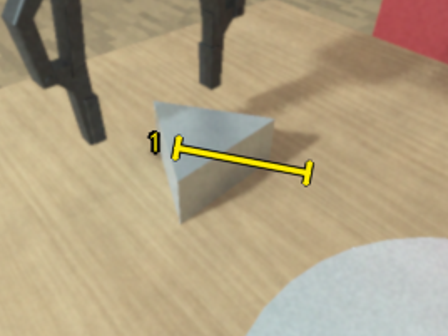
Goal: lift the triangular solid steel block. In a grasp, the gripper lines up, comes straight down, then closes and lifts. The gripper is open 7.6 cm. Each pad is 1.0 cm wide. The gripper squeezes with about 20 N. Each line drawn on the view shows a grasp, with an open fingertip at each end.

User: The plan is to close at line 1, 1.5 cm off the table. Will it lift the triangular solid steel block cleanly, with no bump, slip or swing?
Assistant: No
